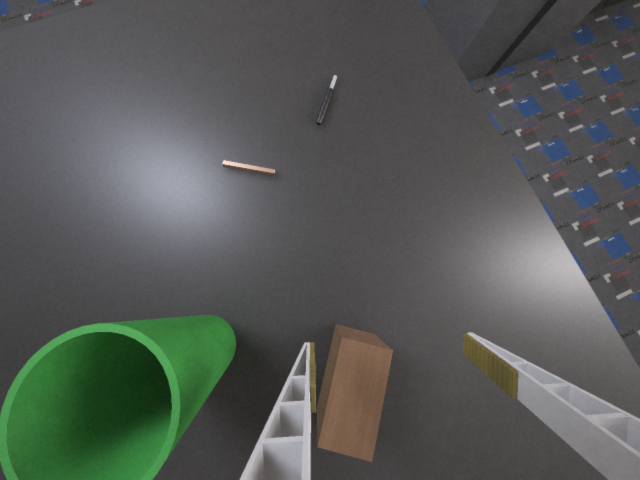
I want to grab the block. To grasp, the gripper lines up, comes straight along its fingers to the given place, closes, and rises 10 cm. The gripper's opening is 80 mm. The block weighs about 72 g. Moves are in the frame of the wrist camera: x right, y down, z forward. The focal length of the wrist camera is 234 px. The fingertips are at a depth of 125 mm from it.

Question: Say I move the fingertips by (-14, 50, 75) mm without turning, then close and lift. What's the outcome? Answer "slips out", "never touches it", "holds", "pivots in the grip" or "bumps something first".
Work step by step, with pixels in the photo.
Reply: Open fingertips: (300, 369) and (393, 363)
Their height above the table: 4 mm
Way in: clear.
The fingers overlap it by 47 mm from their tips.
Width at the pads: 43 mm
Once gripped, the pads press on it about 10° from head-on.
Weight: about 72 g
Center of mass: (351, 381)
The pads can hold that.
Answer: holds
